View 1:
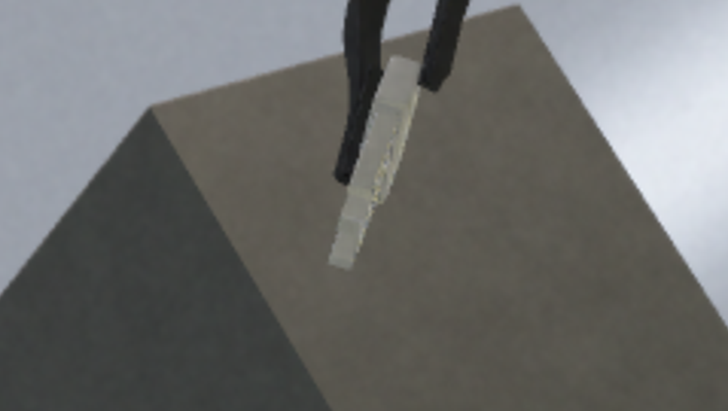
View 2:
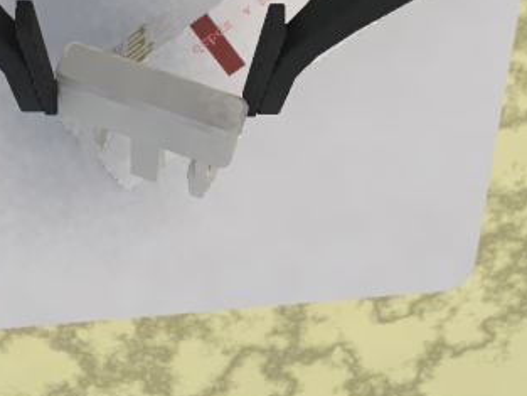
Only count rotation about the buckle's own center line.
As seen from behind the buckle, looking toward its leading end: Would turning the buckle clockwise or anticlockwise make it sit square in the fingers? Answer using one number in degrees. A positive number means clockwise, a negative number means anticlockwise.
-19
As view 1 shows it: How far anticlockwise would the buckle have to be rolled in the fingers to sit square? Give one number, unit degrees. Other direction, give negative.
-19
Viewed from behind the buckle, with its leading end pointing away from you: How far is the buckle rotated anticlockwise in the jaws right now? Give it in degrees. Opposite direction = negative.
-19
